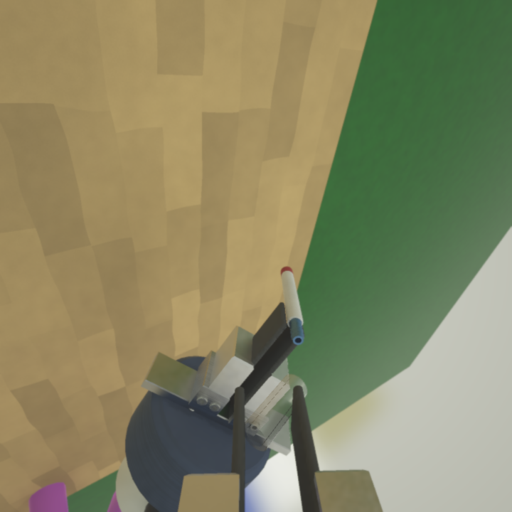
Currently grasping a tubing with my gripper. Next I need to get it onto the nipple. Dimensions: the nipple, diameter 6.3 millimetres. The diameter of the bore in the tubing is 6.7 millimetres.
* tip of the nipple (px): (298, 340)
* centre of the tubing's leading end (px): (295, 385)
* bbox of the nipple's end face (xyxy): [292, 336, 303, 344]
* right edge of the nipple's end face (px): (303, 339)
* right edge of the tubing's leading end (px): (307, 389)
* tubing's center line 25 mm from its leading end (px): (257, 433)
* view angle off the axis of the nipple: 37.7°
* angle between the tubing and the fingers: 37.7°
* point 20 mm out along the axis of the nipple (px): (303, 371)
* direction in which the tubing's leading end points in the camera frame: [0.59, -0.29, 0.75]
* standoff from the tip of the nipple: 27 mm
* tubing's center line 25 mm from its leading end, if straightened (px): (303, 447)

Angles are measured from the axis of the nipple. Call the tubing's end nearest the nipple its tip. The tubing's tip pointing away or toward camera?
away

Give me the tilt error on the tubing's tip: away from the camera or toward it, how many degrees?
Away from the camera, 7.1°

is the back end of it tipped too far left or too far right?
left

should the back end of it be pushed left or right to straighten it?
right
